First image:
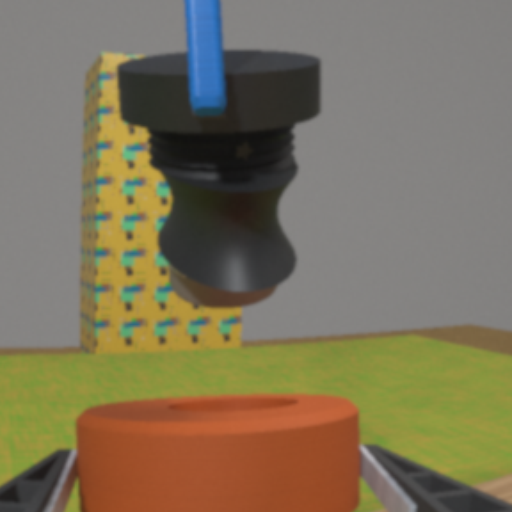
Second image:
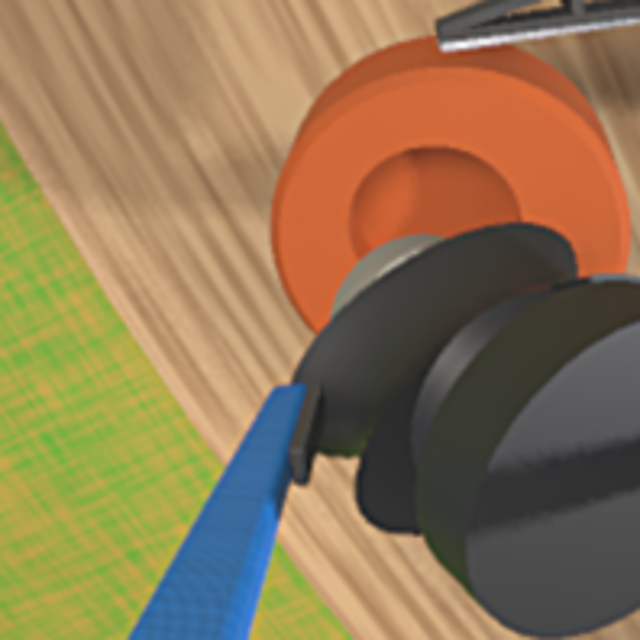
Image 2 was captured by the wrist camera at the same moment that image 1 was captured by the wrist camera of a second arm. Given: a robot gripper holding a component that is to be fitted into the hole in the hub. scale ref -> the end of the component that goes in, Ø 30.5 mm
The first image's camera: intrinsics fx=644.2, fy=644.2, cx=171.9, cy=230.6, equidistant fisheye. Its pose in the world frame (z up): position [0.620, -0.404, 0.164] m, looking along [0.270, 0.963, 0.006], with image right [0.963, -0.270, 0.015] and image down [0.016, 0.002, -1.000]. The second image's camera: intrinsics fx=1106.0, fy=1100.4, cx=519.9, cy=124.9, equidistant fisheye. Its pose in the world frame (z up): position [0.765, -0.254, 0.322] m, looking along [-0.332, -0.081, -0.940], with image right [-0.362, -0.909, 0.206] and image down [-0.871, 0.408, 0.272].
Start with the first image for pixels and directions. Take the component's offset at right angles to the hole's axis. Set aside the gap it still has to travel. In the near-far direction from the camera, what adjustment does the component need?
Move it nearer the camera.
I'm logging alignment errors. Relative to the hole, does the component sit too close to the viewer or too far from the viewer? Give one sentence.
It sits too far from the viewer.
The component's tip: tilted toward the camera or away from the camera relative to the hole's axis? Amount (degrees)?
32 deg away
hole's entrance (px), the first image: (233, 404)
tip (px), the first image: (224, 283)
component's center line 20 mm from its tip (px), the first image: (223, 215)
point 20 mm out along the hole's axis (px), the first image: (230, 329)
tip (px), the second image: (404, 313)
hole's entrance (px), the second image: (434, 226)
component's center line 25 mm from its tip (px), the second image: (482, 375)
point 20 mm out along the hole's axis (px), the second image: (431, 273)
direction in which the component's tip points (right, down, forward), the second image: [-0.56, -0.25, 0.79]
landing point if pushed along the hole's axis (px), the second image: (413, 232)
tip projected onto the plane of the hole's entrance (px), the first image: (229, 402)
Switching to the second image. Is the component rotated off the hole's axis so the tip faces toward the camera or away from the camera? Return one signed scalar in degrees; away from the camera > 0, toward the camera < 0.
6
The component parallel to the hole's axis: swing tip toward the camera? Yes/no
yes
